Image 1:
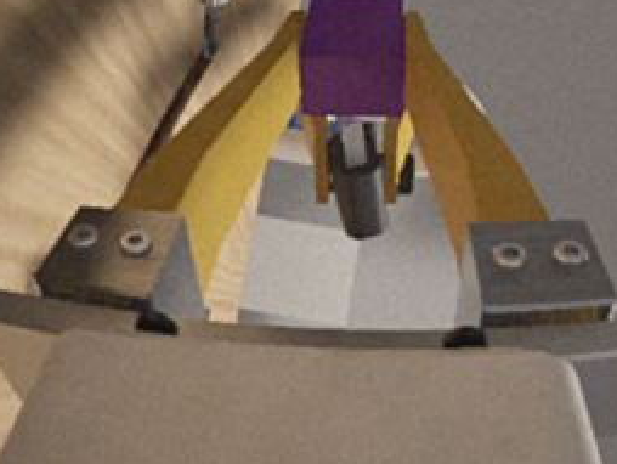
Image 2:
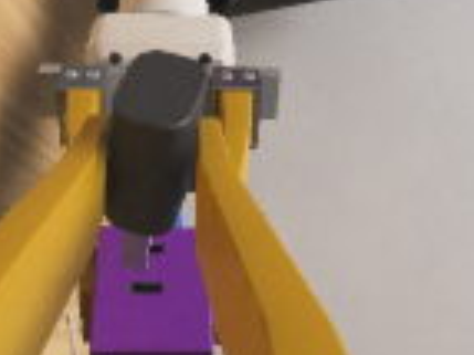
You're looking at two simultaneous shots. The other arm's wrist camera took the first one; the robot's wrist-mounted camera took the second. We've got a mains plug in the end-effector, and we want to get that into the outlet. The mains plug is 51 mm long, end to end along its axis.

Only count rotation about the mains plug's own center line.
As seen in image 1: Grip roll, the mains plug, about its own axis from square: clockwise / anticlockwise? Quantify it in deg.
13.8 degrees anticlockwise
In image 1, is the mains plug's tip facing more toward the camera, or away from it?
toward
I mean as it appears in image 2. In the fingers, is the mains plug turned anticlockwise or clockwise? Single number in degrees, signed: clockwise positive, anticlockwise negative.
+13.8
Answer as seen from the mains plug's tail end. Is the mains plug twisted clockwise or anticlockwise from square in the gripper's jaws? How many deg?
13.8 degrees clockwise
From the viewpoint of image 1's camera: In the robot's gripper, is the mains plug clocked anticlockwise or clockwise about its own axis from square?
anticlockwise
